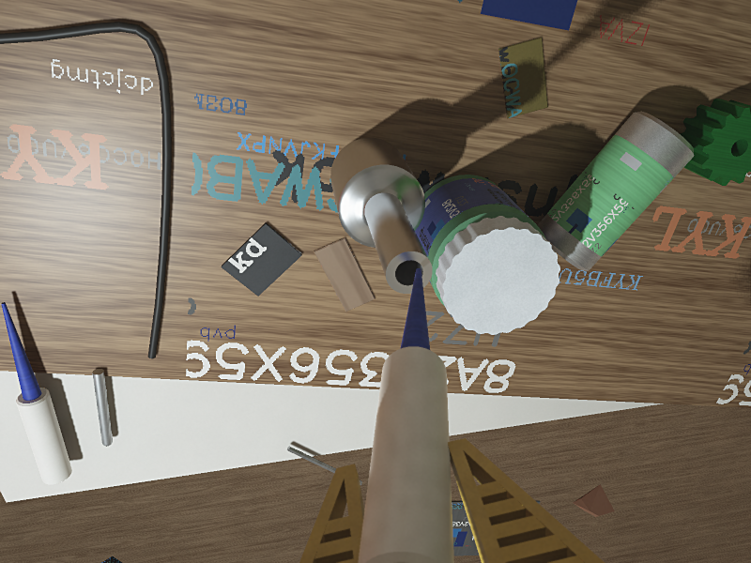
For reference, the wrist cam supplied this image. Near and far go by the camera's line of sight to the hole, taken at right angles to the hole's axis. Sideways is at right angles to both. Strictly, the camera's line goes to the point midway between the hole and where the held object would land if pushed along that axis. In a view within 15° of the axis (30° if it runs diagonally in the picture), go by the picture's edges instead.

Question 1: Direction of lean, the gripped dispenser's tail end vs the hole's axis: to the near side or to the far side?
Near side

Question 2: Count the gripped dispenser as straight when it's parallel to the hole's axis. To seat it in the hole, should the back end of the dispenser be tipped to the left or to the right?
right

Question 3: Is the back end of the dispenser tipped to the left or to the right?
left
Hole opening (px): (409, 272)
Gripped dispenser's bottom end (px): (418, 270)
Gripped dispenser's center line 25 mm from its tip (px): (416, 309)
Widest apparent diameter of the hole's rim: 29 px
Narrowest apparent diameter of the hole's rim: 25 px
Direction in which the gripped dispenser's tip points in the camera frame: [0.08, -0.45, 0.89]
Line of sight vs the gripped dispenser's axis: 26°
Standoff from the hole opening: 1.9 mm
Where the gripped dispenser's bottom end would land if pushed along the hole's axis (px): (417, 267)
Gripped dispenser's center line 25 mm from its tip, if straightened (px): (436, 310)
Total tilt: 13°
